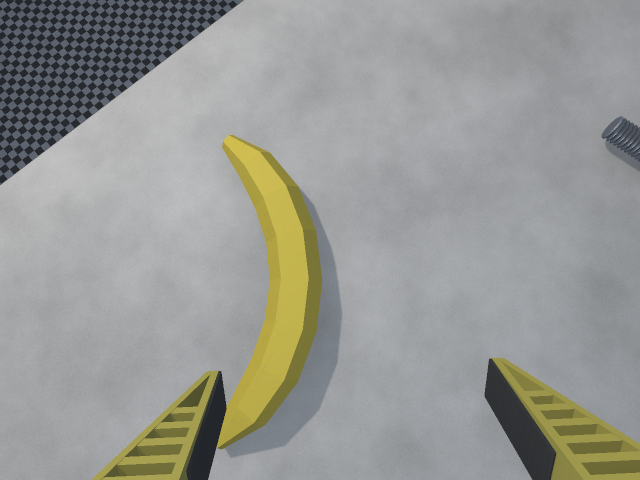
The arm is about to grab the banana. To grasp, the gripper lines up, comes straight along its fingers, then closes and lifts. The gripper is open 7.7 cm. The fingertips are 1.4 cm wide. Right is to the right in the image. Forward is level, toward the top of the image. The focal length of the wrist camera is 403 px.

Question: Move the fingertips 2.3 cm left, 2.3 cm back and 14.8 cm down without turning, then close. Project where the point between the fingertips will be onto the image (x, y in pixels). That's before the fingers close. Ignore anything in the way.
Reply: (299, 380)

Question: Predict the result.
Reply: A finger hits the banana on the way in.
